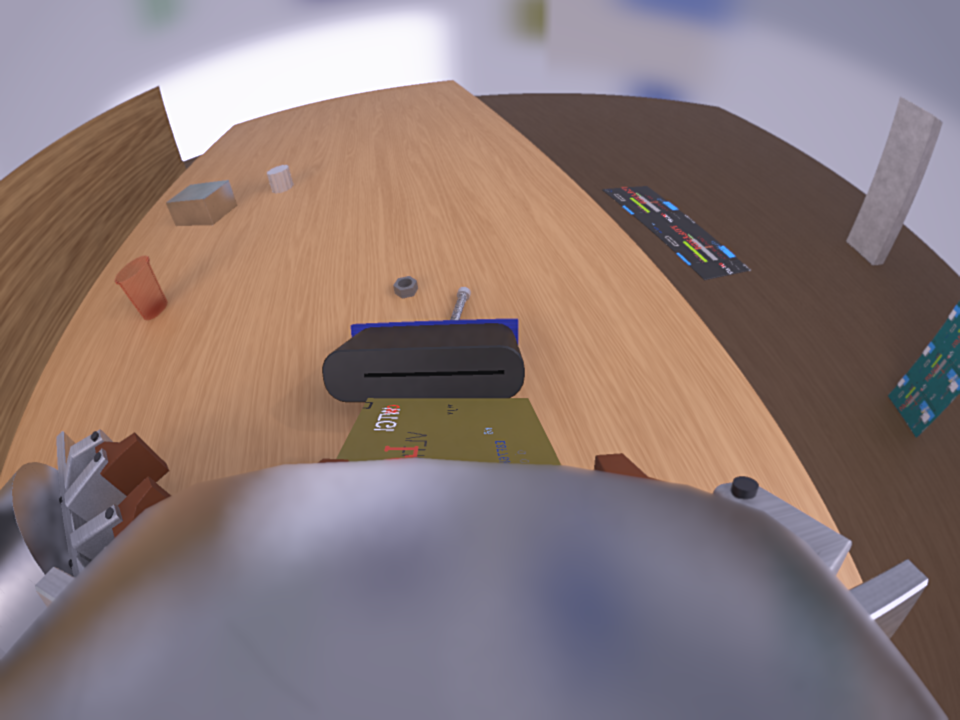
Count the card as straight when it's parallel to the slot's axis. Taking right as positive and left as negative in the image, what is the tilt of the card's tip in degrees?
-4°
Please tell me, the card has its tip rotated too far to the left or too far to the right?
Too far to the left.
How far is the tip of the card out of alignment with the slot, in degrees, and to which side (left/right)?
4 degrees, left
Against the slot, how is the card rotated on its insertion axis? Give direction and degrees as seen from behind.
Clockwise 3°
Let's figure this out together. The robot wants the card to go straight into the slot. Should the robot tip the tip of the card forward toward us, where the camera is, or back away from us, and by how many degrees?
Forward toward us, 2 degrees.
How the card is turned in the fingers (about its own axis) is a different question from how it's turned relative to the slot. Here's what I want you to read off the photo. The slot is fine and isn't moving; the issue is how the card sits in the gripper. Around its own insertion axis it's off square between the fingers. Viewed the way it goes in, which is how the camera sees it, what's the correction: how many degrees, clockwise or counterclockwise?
3 degrees counterclockwise
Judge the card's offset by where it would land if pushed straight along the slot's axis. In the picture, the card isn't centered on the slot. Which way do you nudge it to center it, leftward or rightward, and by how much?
Leftward, 7.9 mm
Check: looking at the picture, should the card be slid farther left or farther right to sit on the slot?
Farther left
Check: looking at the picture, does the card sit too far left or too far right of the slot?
Too far right
